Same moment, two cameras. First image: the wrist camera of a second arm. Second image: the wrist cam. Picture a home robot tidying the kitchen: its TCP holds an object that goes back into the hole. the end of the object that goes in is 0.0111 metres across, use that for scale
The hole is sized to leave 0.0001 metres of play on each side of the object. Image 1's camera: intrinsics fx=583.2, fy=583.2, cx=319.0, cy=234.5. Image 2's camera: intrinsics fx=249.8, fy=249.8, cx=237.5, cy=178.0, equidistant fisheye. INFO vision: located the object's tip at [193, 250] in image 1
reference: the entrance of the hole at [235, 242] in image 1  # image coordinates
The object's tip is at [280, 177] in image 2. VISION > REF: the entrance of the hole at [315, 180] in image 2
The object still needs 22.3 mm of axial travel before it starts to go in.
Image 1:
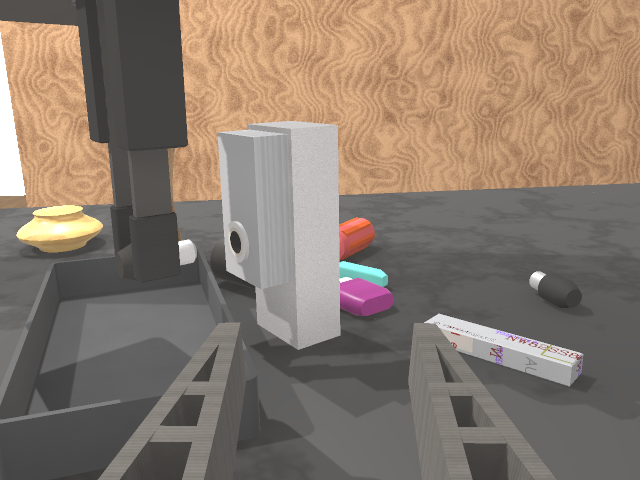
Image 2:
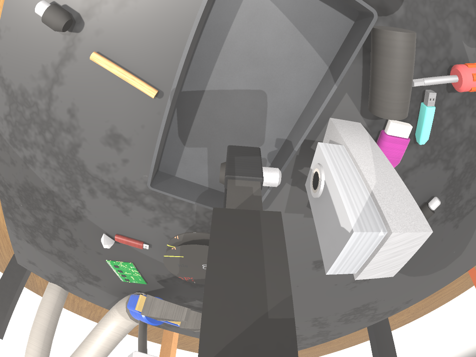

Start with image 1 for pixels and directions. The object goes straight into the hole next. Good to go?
Yes. It's lined up and straight, so push it straight in.
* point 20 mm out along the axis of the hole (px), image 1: [198, 249]
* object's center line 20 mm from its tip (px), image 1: [152, 258]
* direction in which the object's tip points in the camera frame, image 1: [0.81, -0.17, 0.56]
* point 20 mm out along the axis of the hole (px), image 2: [283, 178]
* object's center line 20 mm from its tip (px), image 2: [246, 174]
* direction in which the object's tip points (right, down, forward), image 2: [1.00, 0.08, 0.03]
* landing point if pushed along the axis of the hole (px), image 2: [315, 180]
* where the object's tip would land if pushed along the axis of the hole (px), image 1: [235, 242]

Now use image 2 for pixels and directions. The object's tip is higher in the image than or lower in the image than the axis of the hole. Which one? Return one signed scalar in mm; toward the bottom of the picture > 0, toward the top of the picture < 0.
0.0
